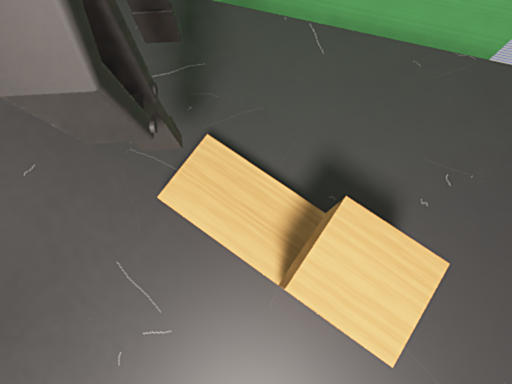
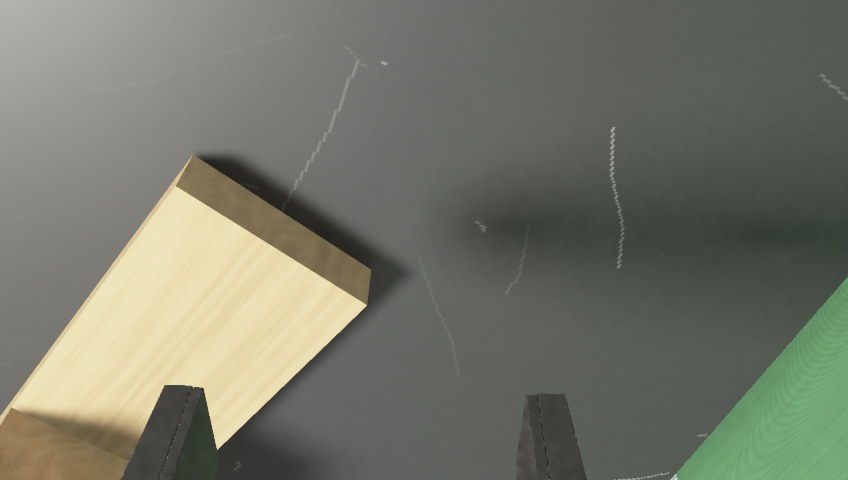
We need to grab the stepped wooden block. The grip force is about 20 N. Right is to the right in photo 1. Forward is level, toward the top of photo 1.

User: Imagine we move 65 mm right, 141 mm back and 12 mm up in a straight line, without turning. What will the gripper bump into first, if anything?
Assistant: Nothing
